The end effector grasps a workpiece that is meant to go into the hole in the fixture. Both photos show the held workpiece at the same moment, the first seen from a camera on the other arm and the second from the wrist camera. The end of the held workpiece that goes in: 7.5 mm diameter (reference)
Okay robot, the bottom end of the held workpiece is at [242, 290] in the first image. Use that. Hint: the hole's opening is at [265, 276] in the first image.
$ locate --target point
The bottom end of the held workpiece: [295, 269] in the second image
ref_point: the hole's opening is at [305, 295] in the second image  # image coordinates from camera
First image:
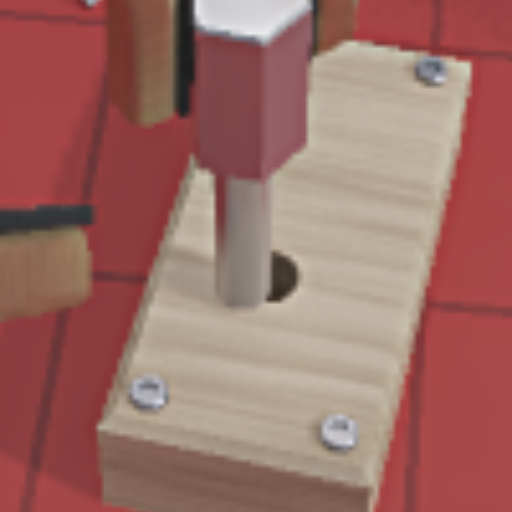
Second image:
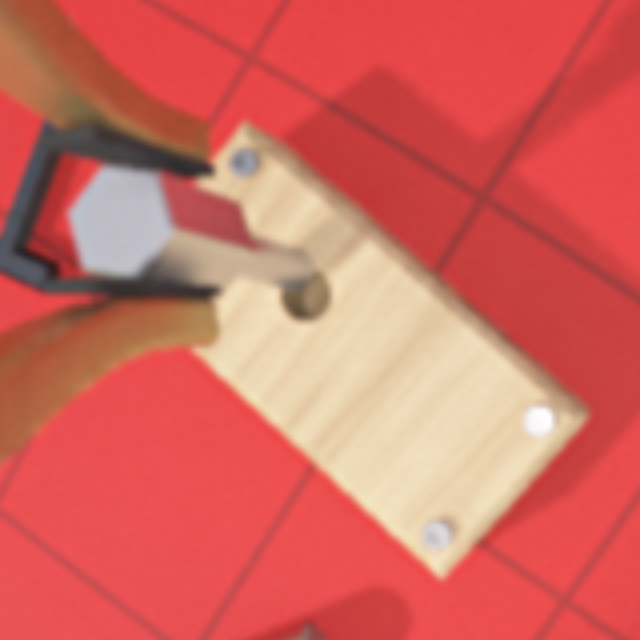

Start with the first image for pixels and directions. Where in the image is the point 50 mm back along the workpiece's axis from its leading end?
[244, 55]
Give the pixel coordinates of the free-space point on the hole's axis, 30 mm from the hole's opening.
[271, 130]
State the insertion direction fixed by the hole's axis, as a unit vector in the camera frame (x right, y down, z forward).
[-0.02, 0.60, 0.80]
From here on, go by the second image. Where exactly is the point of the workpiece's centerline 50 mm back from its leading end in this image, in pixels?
[160, 231]
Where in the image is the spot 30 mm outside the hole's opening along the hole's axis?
[247, 288]
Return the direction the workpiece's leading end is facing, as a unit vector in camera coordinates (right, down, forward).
[0.33, -0.03, 0.94]
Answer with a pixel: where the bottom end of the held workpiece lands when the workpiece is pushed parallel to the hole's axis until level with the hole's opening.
[297, 269]
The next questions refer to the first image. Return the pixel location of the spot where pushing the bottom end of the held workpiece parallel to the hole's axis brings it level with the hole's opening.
[242, 295]
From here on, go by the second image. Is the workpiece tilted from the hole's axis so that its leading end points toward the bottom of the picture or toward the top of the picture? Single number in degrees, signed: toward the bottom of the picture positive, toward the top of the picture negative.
2
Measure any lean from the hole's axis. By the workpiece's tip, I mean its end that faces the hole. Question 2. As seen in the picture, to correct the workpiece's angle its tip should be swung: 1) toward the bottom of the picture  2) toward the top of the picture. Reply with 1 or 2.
2
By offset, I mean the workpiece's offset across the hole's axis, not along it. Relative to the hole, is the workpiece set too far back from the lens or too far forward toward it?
Too far back from the lens, 2 mm.
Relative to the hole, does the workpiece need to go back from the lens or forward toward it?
Forward toward the lens, 2 mm.
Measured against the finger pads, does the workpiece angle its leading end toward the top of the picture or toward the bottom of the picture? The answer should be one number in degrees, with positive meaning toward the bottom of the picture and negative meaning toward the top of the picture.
3
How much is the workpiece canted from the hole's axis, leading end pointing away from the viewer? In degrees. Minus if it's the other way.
-4
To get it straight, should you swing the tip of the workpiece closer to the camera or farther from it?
farther
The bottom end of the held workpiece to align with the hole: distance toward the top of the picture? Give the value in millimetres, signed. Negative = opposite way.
-4
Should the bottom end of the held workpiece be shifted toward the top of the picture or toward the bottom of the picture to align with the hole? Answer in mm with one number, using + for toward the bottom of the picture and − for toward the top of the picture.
4
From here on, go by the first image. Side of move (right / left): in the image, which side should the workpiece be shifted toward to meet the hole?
Right
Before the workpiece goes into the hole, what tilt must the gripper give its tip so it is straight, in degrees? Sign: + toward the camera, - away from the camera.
+5°
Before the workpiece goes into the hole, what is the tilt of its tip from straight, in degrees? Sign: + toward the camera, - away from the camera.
-5°
